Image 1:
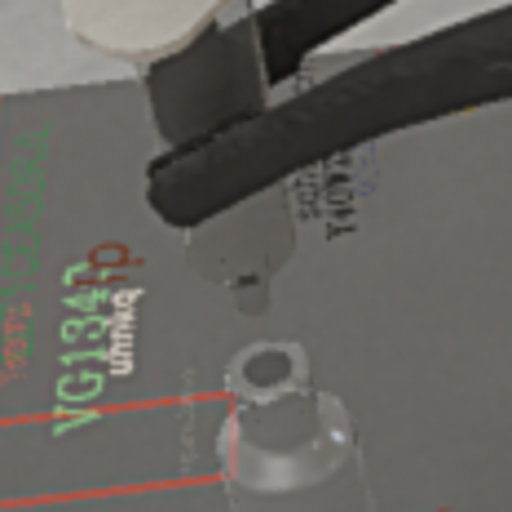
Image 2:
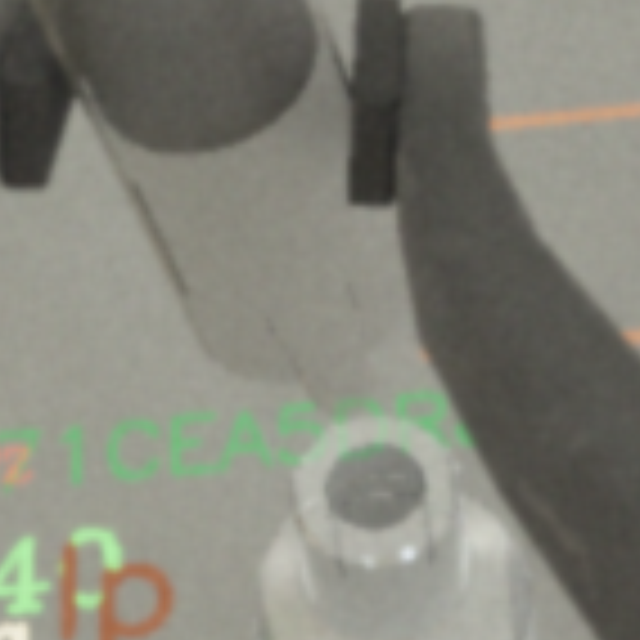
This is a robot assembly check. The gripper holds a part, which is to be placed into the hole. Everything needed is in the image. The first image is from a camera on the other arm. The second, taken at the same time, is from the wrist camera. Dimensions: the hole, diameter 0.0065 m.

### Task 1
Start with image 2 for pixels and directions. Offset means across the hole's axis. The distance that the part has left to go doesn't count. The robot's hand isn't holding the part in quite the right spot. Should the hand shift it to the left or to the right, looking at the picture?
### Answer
It should shift it to the right.
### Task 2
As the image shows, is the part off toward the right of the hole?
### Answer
No
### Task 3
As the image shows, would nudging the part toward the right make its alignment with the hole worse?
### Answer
No
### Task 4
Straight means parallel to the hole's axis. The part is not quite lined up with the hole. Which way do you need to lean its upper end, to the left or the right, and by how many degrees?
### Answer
To the right, 8°
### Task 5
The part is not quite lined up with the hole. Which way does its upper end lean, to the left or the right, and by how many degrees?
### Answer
To the left, 8°
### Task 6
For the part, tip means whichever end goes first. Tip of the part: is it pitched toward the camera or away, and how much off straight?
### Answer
Away, 2°
